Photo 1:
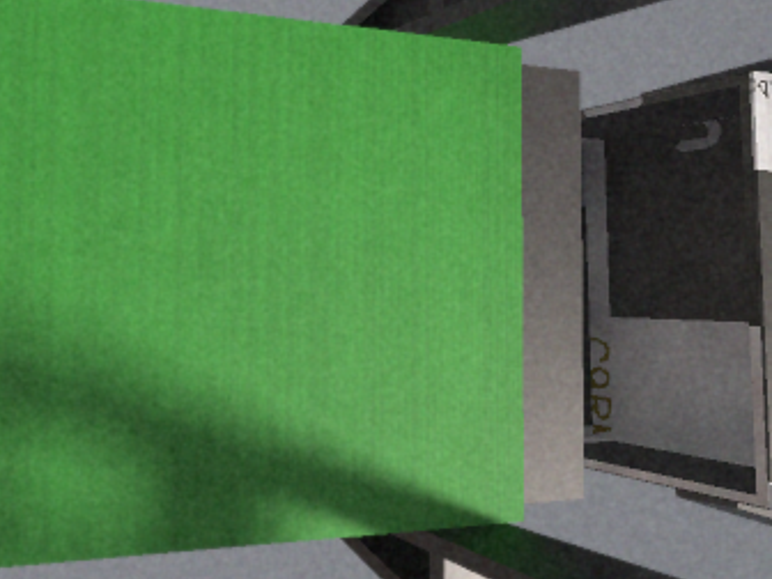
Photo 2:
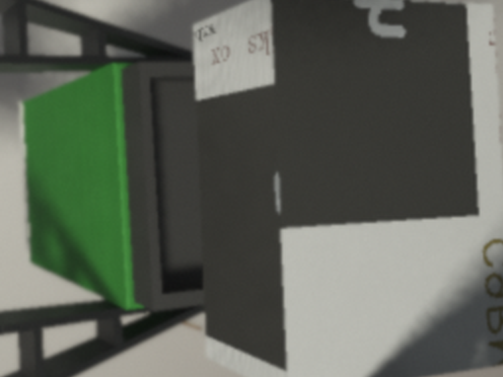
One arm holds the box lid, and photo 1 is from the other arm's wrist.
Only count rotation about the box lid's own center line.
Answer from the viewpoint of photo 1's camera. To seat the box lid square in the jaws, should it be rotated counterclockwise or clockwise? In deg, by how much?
Counterclockwise, 3 deg
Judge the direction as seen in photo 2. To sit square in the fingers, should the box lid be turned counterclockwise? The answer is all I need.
No
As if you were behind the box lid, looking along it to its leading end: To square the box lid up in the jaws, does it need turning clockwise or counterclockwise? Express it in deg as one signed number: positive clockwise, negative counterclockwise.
3
